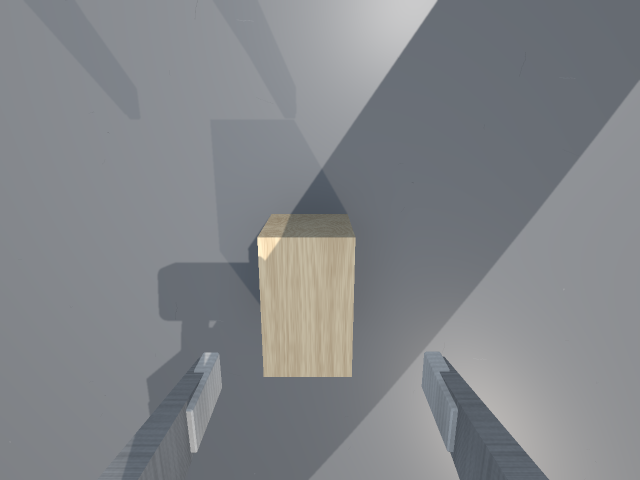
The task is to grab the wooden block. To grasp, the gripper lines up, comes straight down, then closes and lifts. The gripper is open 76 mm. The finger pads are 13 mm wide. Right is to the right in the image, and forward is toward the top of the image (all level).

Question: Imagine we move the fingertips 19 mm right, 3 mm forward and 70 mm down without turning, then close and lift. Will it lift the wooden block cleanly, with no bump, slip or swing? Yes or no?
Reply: No

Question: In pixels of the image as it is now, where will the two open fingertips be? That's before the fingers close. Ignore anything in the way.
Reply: [287, 290] and [424, 289]

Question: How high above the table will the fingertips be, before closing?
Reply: 31 mm

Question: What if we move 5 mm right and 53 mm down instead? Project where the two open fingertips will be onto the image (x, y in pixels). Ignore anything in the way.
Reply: [257, 308] and [406, 308]

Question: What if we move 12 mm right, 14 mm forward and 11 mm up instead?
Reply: [245, 353] and [468, 352]
